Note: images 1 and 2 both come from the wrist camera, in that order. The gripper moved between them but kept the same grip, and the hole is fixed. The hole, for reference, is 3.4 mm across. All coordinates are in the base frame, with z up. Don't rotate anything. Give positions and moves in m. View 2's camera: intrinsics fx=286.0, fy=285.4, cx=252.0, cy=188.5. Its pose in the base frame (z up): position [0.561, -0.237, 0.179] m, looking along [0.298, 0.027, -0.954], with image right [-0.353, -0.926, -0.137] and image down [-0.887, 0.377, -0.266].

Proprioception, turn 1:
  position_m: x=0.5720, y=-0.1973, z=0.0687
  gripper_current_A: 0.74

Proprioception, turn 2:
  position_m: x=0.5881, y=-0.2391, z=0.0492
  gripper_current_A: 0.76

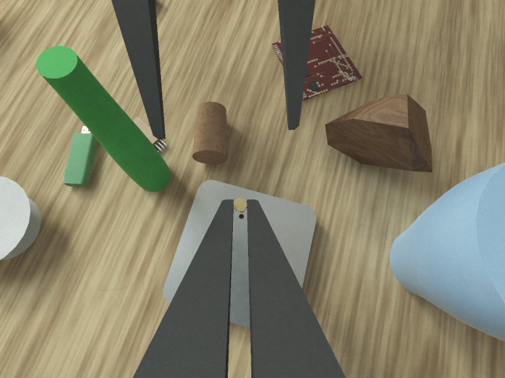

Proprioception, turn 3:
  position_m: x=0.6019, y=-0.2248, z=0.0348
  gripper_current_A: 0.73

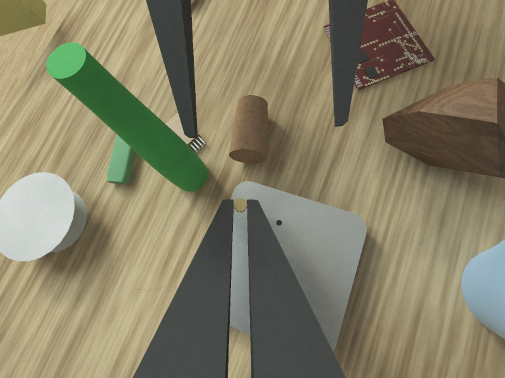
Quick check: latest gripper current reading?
0.73 A
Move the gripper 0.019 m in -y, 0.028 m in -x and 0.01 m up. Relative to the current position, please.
x=-0.0280, y=-0.0190, z=0.0100
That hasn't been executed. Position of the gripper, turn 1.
x=0.5720, y=-0.1973, z=0.0687
